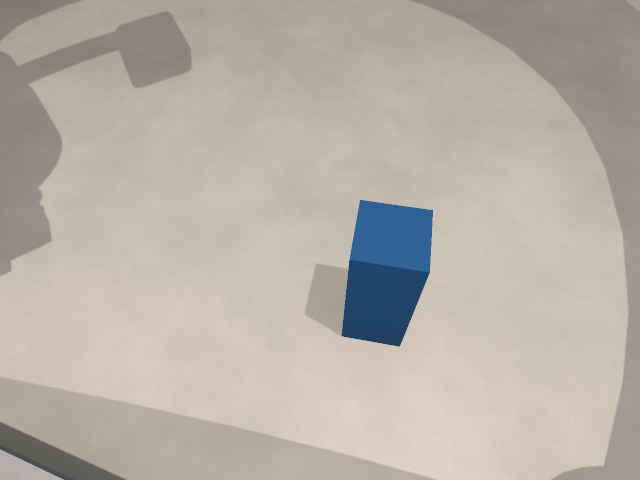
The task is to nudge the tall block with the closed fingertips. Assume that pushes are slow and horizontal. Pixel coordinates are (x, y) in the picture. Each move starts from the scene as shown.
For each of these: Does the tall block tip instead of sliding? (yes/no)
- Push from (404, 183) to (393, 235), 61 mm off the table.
yes
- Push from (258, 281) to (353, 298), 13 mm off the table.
no
